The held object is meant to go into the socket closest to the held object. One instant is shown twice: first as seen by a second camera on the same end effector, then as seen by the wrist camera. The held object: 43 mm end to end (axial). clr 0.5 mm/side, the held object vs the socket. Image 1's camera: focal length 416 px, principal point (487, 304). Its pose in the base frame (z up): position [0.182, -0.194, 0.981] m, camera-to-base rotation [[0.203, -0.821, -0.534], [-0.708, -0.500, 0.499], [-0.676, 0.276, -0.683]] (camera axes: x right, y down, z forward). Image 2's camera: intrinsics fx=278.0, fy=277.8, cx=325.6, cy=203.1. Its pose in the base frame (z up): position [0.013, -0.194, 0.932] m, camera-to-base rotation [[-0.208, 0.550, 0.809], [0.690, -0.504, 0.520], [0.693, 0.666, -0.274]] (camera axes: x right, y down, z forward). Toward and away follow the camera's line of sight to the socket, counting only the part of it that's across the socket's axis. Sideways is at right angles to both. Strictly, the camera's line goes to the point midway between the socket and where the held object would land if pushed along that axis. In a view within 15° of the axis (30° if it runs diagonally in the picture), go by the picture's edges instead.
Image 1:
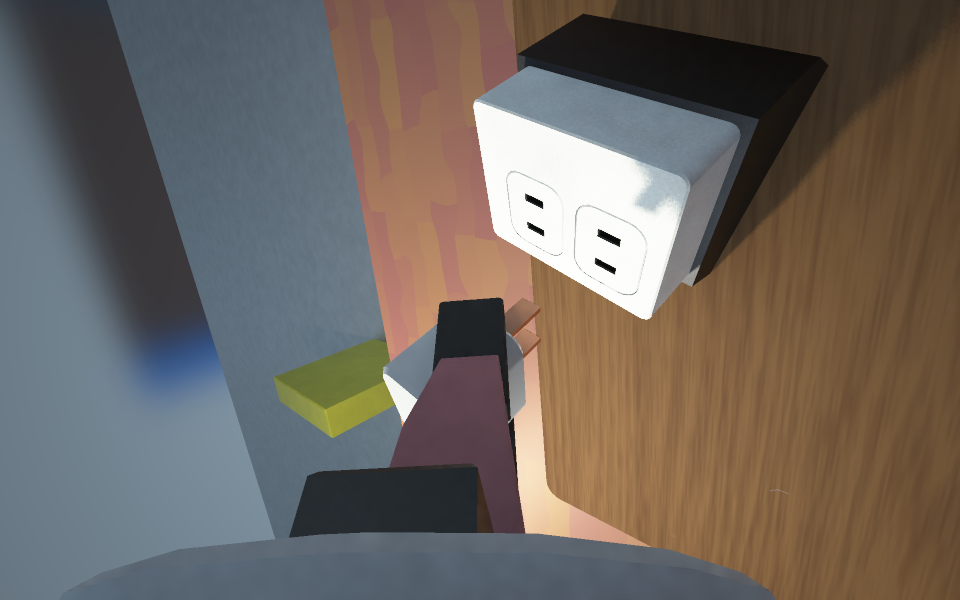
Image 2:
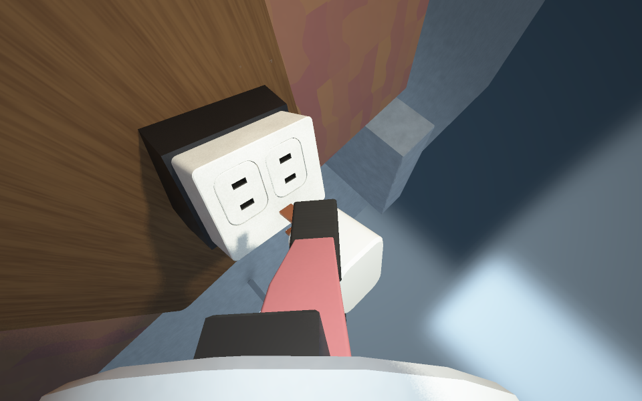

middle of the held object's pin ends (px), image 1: (532, 319)
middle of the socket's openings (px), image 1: (606, 252)
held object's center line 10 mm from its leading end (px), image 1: (510, 340)
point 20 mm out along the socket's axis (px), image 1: (566, 291)
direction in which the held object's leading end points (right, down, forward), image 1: [0.67, -0.56, 0.48]
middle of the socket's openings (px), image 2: (243, 194)
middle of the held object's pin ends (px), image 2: (287, 218)
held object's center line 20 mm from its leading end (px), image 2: (318, 243)
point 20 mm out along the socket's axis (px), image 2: (266, 207)
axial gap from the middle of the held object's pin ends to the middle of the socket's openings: 34.2 mm
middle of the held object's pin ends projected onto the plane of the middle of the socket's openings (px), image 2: (245, 193)
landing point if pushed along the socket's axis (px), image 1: (603, 249)
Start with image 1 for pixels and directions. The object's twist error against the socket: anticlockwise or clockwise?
The twist error is anticlockwise.
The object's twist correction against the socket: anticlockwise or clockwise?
The twist correction is clockwise.
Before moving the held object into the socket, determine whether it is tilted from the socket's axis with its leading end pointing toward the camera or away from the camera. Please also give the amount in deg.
8.2 degrees away
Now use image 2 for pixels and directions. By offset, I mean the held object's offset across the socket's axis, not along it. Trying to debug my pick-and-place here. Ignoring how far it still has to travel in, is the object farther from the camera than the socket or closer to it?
Farther
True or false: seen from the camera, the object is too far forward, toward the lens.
False
